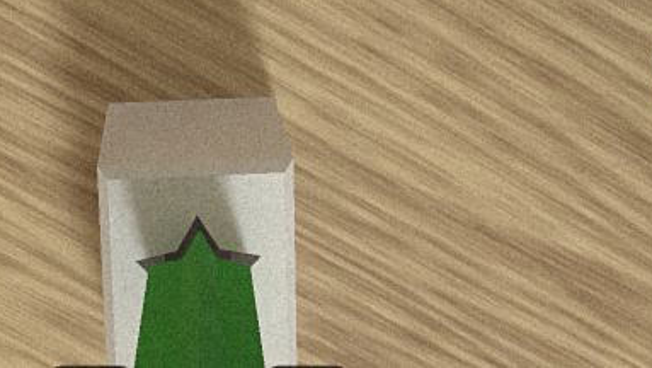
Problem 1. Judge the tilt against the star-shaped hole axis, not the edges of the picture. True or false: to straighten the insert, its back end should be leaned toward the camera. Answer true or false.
false
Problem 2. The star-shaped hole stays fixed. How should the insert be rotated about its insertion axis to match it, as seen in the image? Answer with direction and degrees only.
counterclockwise 1.9 degrees
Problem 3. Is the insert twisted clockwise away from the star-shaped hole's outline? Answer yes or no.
Yes
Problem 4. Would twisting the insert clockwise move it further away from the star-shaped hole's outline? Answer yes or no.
Yes
